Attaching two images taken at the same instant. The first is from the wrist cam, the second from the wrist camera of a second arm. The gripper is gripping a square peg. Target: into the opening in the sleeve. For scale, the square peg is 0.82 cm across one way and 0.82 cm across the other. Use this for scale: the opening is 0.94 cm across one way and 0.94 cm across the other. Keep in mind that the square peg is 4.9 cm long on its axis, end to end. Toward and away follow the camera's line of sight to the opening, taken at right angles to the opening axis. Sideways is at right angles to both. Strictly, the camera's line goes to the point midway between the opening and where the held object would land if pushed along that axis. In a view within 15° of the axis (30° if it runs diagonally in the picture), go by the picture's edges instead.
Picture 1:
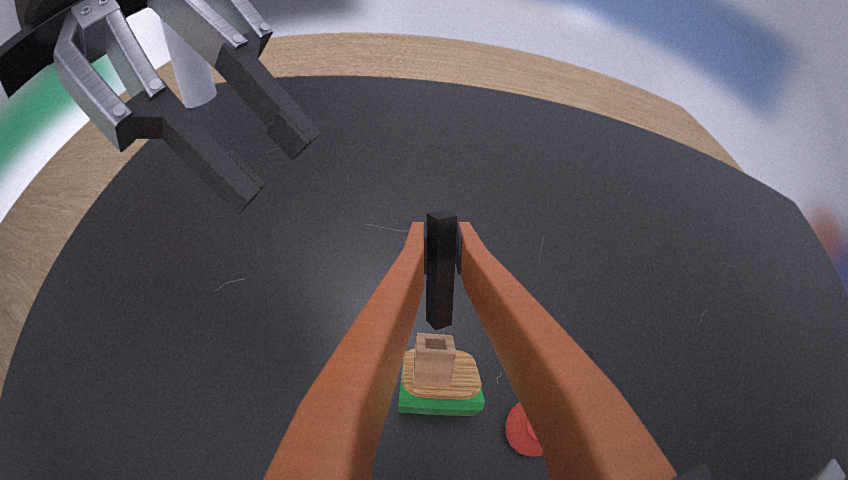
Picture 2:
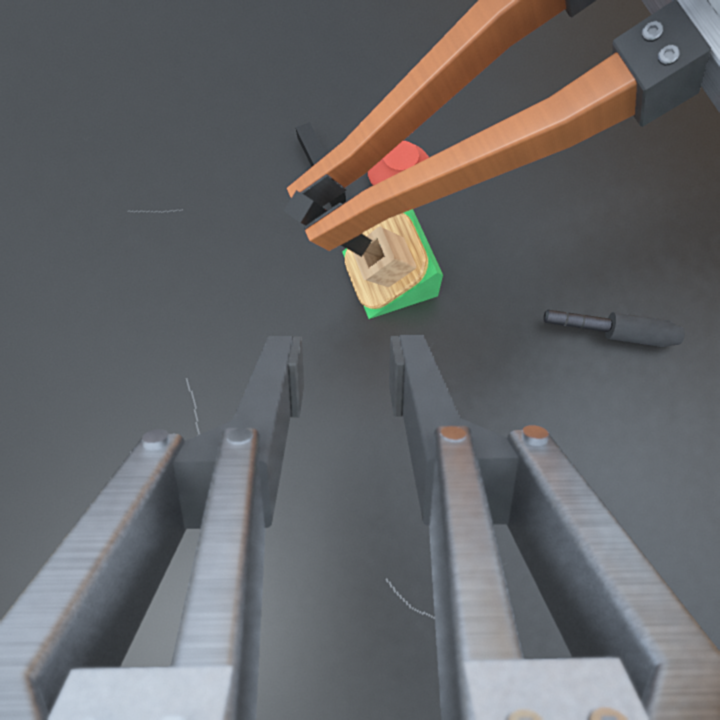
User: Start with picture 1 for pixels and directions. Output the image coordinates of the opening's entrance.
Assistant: (435, 343)
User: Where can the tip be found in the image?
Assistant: (438, 322)
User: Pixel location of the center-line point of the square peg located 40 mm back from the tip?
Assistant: (441, 237)
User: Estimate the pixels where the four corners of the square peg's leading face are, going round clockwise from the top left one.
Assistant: (426, 320), (442, 315), (451, 325), (435, 330)
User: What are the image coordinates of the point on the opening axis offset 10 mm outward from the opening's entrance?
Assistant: (438, 324)
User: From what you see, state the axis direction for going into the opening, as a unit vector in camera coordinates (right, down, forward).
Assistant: [-0.10, 0.97, 0.21]
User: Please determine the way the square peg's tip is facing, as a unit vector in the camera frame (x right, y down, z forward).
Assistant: [0.00, 0.93, 0.38]
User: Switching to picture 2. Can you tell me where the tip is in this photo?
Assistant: (359, 243)
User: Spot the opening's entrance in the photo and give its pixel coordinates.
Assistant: (372, 253)
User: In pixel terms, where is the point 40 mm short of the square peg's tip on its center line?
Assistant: (311, 214)
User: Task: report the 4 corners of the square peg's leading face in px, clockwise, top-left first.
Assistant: (358, 230), (372, 240), (361, 257), (347, 247)
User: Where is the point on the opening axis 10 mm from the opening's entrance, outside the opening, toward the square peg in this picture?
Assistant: (358, 247)
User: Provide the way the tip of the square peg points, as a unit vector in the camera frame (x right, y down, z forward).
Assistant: [0.42, 0.07, 0.91]
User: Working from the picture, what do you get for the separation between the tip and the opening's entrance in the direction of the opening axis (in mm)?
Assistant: 11.9 mm
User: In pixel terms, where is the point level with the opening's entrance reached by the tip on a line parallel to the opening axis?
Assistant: (376, 250)
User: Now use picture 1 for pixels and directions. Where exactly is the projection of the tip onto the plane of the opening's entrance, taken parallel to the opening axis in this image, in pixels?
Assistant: (435, 345)
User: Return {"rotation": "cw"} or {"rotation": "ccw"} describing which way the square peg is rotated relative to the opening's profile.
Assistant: {"rotation": "ccw"}
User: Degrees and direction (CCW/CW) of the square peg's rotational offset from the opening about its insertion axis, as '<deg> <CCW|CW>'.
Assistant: 28 CCW
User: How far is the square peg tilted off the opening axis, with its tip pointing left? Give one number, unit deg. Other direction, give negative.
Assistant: -5
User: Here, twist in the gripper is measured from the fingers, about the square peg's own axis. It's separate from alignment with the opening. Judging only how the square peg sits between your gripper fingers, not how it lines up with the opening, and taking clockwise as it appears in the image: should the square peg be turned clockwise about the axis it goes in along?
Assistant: Yes
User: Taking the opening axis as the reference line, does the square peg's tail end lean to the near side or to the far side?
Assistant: Near side
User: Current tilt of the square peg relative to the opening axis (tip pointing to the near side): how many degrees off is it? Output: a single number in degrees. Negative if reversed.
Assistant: -11
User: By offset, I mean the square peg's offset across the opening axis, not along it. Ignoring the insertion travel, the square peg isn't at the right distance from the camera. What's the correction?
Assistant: Move it farther from the camera.
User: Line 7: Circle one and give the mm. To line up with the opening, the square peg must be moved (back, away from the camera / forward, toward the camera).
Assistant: Back, away from the camera, 2.2 mm
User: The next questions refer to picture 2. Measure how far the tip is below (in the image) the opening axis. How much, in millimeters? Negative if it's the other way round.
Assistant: -1.7
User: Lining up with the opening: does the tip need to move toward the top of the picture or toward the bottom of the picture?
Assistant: Down
